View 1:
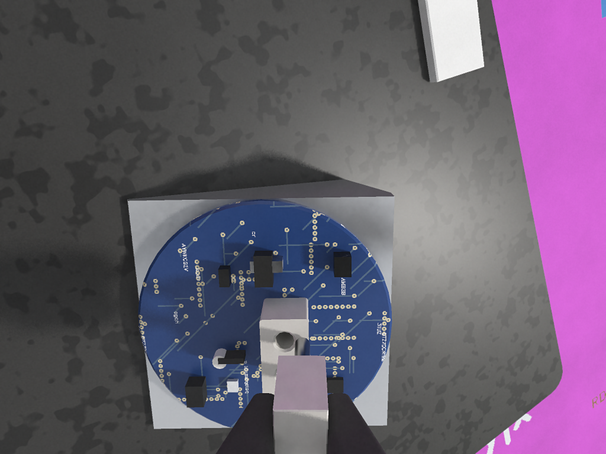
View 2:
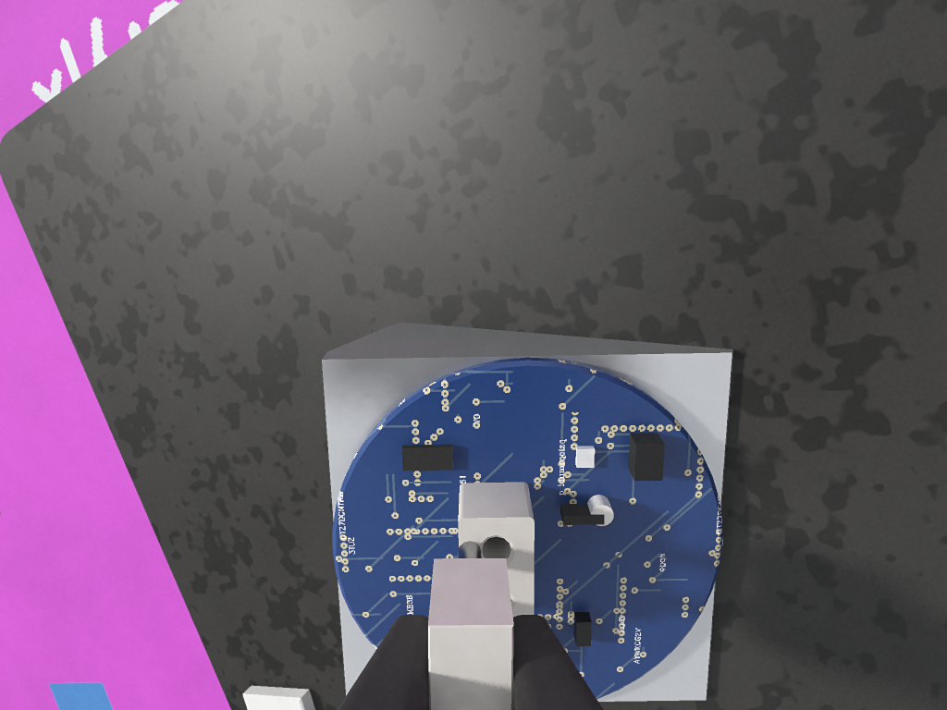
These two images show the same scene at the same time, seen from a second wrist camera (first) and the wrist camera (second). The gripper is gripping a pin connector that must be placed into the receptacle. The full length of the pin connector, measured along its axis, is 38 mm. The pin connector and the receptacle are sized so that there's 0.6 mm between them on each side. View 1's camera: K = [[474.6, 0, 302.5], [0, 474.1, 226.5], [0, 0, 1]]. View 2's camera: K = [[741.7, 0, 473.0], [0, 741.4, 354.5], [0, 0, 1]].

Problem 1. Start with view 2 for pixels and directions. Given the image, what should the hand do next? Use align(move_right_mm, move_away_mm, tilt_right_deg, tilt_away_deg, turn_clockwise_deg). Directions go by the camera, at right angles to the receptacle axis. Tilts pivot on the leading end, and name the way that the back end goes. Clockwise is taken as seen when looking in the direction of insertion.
align(5.6, 0.3, -1, 4, -1)
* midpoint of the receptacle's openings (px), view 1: (285, 358)
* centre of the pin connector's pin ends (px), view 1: (302, 360)
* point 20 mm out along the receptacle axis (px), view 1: (282, 396)
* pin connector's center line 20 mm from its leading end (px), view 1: (301, 402)
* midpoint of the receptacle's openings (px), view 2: (496, 578)
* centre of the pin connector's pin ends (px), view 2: (469, 579)
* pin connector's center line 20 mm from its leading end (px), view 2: (470, 634)
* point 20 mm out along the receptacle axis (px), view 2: (500, 639)
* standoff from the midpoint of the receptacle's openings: 0.7 mm
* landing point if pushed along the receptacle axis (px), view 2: (469, 577)
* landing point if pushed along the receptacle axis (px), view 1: (302, 359)
